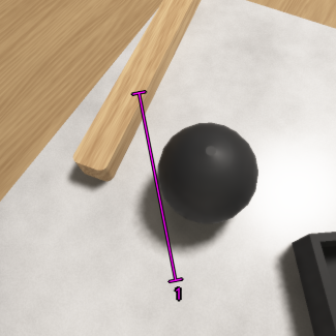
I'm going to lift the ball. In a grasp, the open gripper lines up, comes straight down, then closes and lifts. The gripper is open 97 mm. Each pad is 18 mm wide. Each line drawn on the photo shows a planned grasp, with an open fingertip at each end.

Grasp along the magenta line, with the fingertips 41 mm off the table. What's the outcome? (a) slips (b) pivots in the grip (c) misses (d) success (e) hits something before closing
a
